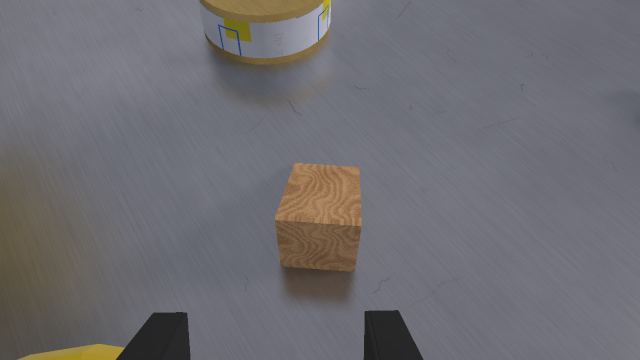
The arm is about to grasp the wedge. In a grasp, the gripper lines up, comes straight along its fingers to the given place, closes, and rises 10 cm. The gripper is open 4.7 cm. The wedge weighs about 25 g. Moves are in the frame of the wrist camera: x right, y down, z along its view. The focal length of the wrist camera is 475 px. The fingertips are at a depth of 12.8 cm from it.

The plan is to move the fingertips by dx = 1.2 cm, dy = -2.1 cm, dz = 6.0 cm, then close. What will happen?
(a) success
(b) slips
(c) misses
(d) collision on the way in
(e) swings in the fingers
a

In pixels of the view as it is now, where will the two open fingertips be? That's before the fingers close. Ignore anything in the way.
(262, 234) and (380, 233)
